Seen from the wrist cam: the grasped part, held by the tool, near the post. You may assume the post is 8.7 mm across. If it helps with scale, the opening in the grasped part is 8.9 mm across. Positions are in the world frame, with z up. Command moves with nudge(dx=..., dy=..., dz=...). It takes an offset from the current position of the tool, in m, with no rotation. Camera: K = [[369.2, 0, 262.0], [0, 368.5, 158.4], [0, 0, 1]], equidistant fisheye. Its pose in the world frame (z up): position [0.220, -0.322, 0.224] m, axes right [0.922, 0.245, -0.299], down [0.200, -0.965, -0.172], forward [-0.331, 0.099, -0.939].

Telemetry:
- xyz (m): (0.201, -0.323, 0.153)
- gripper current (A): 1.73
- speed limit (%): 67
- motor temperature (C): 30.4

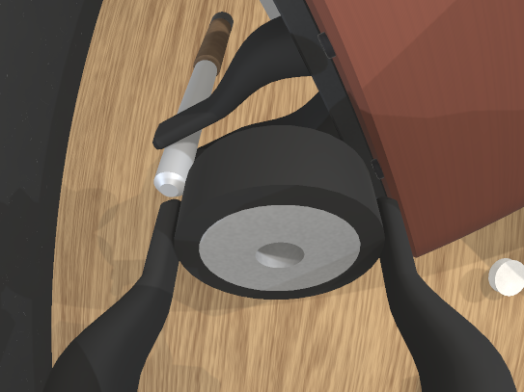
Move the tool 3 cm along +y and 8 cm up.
nudge(dx=0.000, dy=0.030, dz=0.080)
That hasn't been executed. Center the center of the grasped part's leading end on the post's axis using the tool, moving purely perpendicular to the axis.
nudge(dx=-0.025, dy=-0.011, dz=0.002)
